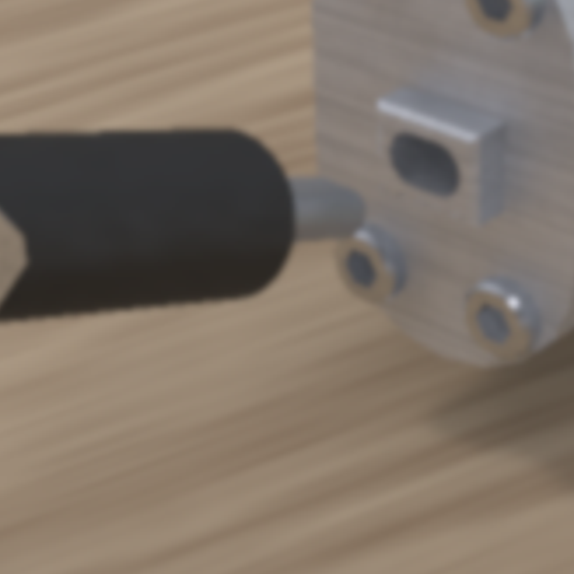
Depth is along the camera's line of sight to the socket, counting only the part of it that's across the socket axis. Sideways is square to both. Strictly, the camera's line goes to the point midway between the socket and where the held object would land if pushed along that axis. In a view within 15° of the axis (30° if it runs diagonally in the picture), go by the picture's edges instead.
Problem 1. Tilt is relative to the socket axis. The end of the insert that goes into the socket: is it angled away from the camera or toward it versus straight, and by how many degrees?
Away from the camera, 12°

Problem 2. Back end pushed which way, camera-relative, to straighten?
Away from the camera.

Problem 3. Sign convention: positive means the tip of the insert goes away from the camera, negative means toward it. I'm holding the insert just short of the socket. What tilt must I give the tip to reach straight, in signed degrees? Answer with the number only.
-12

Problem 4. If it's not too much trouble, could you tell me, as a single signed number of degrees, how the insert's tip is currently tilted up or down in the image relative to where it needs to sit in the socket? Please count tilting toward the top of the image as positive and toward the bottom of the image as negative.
-16°

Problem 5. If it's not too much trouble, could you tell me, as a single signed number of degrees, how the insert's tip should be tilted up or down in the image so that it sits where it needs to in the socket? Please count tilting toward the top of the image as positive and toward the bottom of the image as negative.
+16°

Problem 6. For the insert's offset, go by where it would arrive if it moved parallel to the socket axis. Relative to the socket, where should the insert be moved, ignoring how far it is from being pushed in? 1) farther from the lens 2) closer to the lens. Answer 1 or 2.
1

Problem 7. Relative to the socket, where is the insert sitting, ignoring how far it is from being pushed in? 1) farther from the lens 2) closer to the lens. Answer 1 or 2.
2

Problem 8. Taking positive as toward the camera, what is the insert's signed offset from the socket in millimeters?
+2.4 mm
